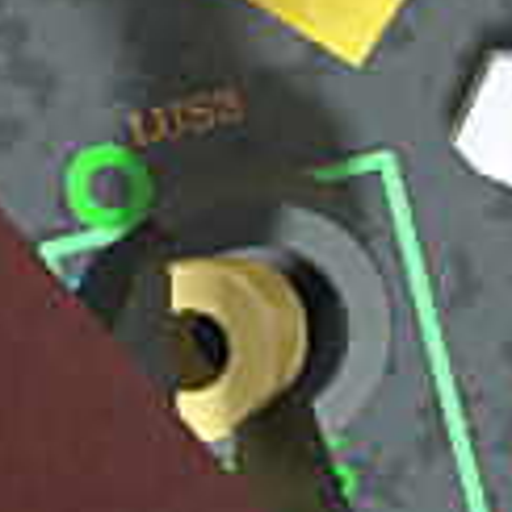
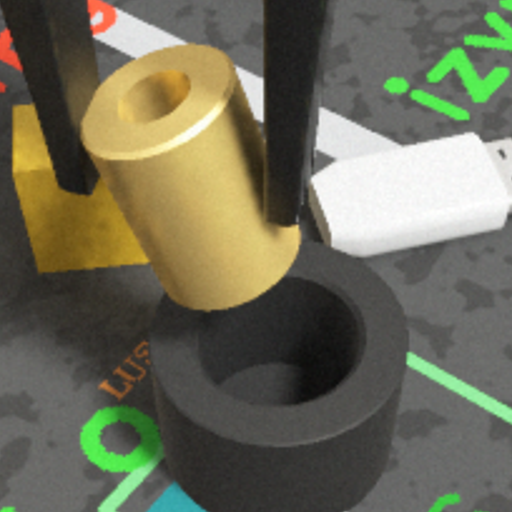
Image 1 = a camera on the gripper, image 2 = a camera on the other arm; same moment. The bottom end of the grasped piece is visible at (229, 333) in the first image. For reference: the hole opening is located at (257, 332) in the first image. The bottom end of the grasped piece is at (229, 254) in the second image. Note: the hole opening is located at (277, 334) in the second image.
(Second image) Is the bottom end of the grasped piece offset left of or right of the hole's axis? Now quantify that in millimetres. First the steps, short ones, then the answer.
Leading end at (229, 254), hole at (277, 334)
Gap along the axis ≈ 17.0 mm
Pushed straight in, it lands at (232, 326)
Its miss has a component of 45.2 px left
Scale that way ≈ 6.41 px/mm
Offset = 45.2 / 6.41 = 7.1 mm
So: 7.1 mm left
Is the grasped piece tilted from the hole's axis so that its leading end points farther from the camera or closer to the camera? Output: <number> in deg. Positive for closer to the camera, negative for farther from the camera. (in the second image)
5
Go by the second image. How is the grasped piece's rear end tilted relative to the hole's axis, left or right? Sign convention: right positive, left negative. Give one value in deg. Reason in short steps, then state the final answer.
Leading end at (229, 254)
20 mm back along its center line: (178, 148)
If it were straight, that would be at (224, 150)
The difference has a component of 46.6 px left
At about 7.74 px/mm, that's 46.6 / 7.74 = 6.0 mm
Its rear end leans asin(6.0 / 20) = 17° that way, so its leading end points right
So: -17
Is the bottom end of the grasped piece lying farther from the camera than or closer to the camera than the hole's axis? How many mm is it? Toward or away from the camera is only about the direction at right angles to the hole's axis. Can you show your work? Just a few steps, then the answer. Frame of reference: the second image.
The second image: leading end at (229, 254), hole at (277, 334)
The first image: leading end at (229, 333), hole at (257, 332)
Let g be the gap along the axis, d the offset away from the second image's camera, and s the offset to the right in the second image
s ≈ -7.0 mm
In the second image it looks 11.5 mm out along the axis: 0.61 g + 0.8 d + 0.03 s = 11.5
In the first image it looks -0.4 mm out along the axis: 0.32 g - 0.67 d + 0.67 s = -0.4
Solving: g = 17.0 mm, d = 1.7 mm
So: 1.7 mm farther
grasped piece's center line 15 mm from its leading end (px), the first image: (209, 342)
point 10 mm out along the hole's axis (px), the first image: (260, 355)
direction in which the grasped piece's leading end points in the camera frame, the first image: [0.11, 0.08, 0.99]
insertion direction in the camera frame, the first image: [-0.08, -0.17, 0.98]
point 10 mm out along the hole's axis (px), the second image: (277, 293)
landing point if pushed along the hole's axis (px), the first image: (226, 296)
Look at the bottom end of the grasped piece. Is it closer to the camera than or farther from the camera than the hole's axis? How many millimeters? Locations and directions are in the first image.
6.1 mm closer
